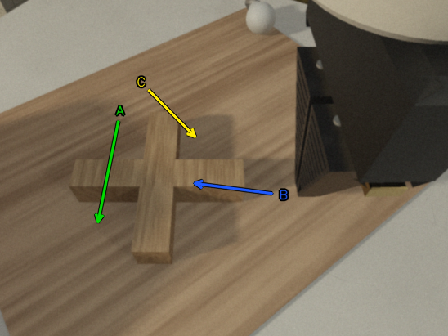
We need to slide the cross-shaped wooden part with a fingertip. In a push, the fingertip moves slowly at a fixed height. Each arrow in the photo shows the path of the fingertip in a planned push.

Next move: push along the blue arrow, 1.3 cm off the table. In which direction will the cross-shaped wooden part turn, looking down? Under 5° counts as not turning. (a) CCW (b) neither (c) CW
b
